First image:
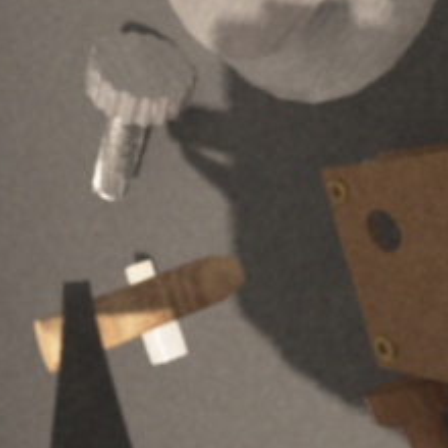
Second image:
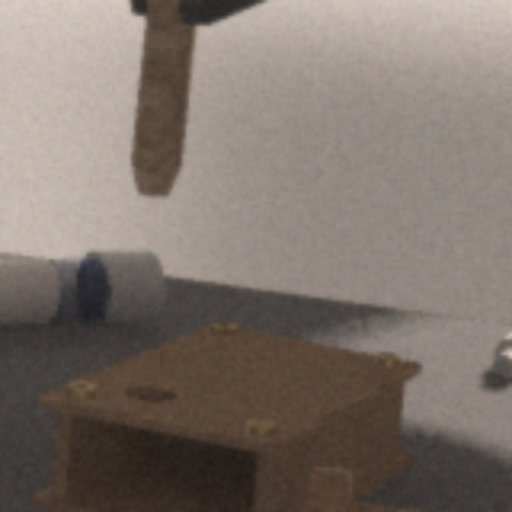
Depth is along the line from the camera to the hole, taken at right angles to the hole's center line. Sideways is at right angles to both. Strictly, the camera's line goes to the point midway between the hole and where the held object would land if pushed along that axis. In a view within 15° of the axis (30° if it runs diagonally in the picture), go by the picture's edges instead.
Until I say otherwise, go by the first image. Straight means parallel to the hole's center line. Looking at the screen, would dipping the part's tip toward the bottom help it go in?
Yes

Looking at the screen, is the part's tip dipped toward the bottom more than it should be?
No

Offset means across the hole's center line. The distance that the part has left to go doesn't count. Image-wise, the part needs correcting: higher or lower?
Lower

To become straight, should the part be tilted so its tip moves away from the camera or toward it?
It should be tilted so its tip moves away from the camera.

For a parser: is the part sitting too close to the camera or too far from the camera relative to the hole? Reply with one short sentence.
It is too far from the camera.
